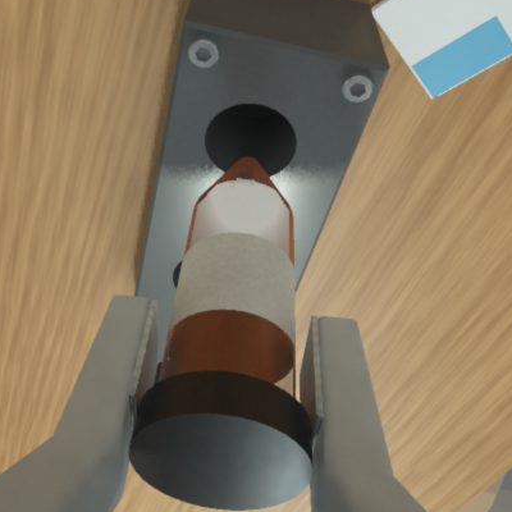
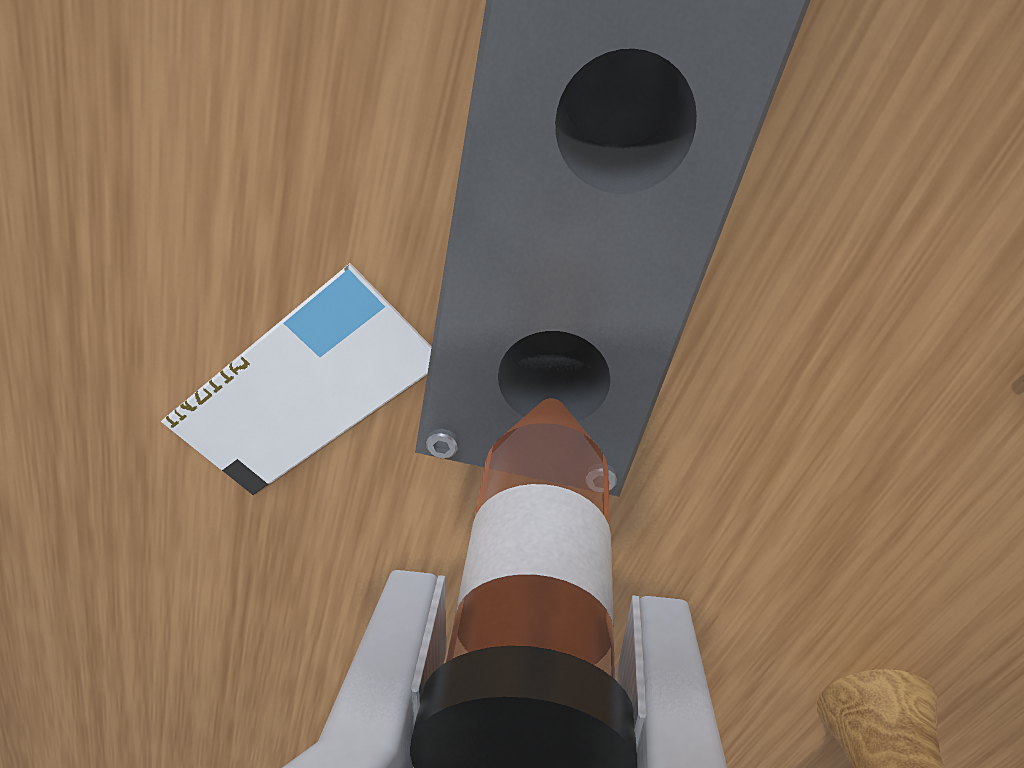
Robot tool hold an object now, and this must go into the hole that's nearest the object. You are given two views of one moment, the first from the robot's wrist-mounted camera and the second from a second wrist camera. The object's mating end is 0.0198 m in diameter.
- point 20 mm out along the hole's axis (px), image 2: (548, 444)
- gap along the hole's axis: 9.4 mm
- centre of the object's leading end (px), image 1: (248, 165)
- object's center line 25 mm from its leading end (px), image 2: (543, 504)
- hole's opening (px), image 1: (250, 143)
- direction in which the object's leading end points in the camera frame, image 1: [0.10, -0.56, 0.82]
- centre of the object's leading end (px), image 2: (551, 409)
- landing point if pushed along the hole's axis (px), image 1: (250, 142)
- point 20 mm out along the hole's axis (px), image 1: (245, 197)
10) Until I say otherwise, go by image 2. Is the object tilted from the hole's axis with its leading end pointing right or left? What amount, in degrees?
0°
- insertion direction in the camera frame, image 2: [0.09, -0.54, 0.83]
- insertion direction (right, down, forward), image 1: [0.10, -0.55, 0.83]
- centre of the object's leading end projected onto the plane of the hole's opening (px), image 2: (553, 381)
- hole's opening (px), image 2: (553, 380)
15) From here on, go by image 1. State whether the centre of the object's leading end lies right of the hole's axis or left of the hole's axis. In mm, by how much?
0.1 mm left
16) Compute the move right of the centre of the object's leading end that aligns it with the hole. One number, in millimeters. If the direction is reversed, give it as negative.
0.1
